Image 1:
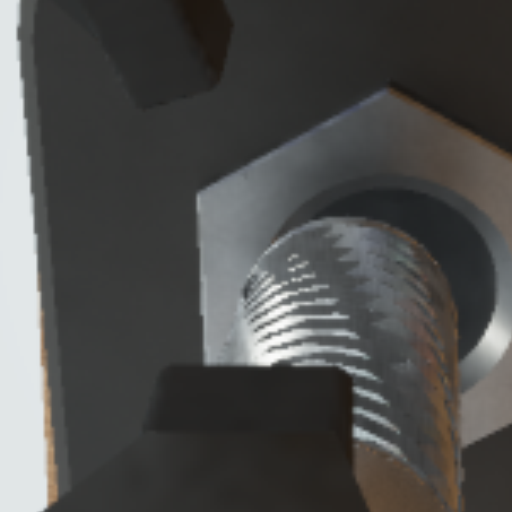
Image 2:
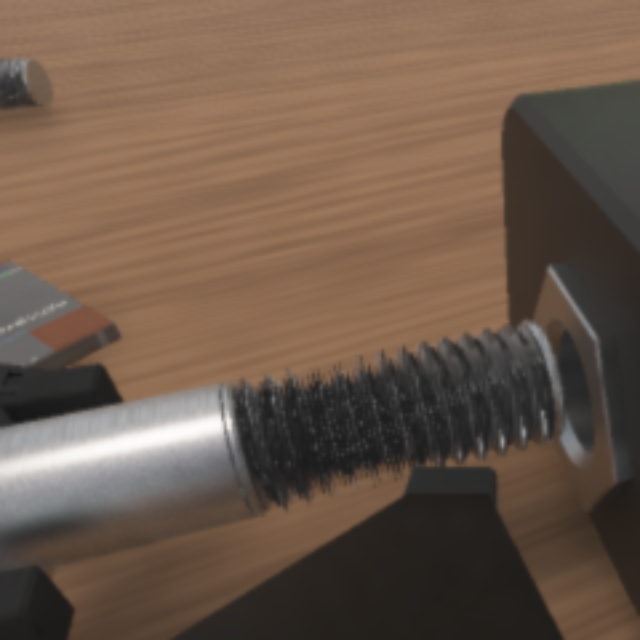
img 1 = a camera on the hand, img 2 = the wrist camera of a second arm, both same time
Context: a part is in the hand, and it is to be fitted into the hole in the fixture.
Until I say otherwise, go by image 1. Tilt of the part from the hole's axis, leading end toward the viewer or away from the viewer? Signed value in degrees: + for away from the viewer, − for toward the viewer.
2

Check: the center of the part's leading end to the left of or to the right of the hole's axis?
left

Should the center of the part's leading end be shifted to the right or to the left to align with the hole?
right

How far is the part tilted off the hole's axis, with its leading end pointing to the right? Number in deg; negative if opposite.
1

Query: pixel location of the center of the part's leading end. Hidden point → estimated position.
[348, 314]

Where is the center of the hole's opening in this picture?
[389, 297]

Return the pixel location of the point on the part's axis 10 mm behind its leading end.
[342, 358]

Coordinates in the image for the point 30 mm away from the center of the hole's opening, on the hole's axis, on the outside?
[382, 456]

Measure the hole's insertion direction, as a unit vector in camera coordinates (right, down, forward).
[0.01, -0.36, 0.93]

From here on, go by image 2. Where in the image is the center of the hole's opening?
[566, 394]

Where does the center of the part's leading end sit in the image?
[544, 381]

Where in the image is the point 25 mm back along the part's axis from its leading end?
[384, 417]

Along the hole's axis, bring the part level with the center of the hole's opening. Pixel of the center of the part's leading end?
[567, 376]

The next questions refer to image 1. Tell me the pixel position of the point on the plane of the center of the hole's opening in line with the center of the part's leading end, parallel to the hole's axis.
[349, 298]

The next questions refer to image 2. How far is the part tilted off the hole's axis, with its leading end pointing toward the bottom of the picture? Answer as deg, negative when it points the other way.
-1

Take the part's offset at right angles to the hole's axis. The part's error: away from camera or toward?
Toward the camera.
